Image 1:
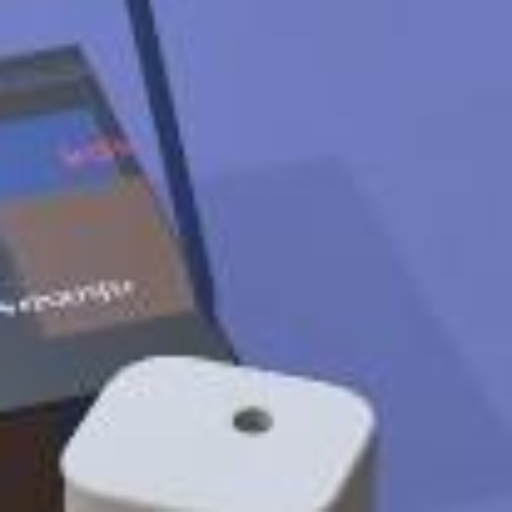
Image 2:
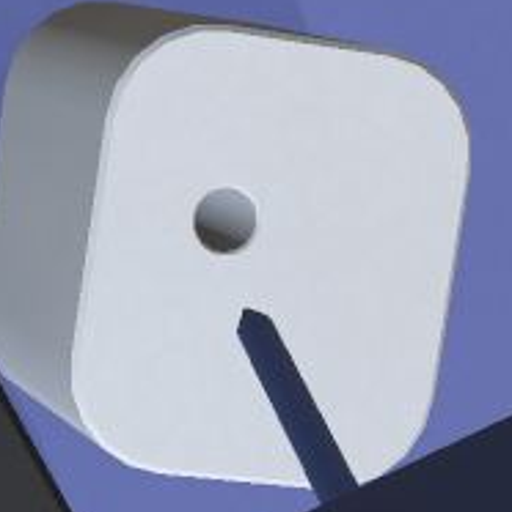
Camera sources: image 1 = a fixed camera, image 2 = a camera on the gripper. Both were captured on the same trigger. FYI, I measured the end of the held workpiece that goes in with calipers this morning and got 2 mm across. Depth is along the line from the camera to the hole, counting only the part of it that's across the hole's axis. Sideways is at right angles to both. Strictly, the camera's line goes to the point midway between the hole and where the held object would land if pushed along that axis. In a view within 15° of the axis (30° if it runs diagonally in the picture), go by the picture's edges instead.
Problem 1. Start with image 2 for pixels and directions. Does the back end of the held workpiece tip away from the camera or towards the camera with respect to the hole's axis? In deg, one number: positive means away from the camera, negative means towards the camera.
-1

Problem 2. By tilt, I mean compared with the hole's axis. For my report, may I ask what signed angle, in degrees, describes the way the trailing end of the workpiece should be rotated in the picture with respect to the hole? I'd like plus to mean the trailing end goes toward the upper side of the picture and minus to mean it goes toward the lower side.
+14°

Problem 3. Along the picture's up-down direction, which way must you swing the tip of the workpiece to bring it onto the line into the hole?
Downward
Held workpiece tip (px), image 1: [213, 329]
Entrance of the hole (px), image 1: [253, 420]
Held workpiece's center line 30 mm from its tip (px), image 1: [141, 18]
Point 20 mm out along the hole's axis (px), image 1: [250, 234]
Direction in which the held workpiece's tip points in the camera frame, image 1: [0.27, 0.83, 0.49]
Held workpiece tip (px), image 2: [245, 309]
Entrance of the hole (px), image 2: [226, 219]
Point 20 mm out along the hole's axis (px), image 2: [341, 265]
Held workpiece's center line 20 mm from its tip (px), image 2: [319, 454]
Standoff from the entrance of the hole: 0.85 cm
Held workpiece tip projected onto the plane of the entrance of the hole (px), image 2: [201, 288]
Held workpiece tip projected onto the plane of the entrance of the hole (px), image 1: [214, 406]

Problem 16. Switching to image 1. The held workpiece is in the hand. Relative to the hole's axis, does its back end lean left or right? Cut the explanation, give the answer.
Left

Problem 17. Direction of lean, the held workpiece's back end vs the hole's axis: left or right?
Left

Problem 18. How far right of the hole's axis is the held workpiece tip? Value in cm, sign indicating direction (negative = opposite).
-0.35
